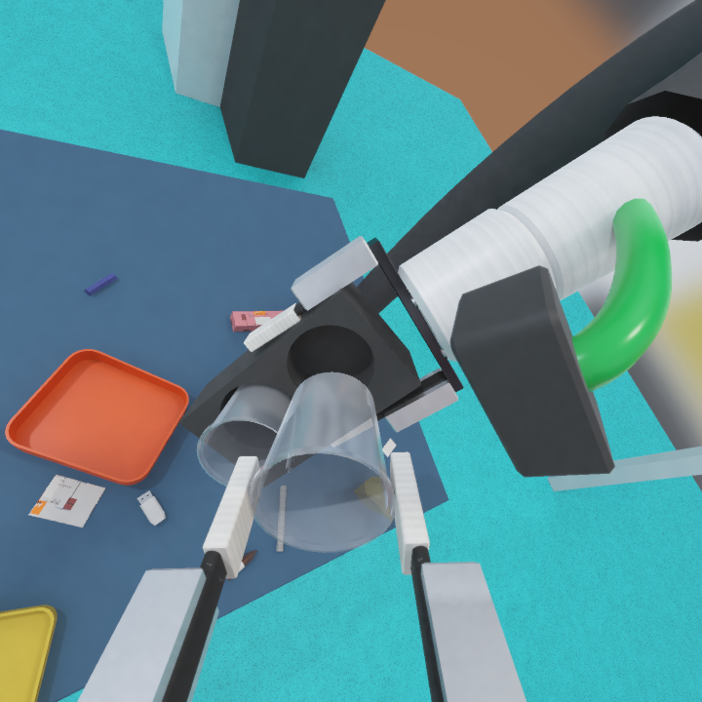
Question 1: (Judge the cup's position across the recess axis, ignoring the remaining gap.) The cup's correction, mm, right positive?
-3.2 mm
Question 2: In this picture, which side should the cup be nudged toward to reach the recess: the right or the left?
It should be nudged toward the left.
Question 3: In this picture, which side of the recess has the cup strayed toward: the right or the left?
It has strayed toward the right.
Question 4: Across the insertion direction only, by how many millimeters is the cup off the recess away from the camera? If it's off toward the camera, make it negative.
+5.5 mm
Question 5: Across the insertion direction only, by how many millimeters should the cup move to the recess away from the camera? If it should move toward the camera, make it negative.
-5.5 mm
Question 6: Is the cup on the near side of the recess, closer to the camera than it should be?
No
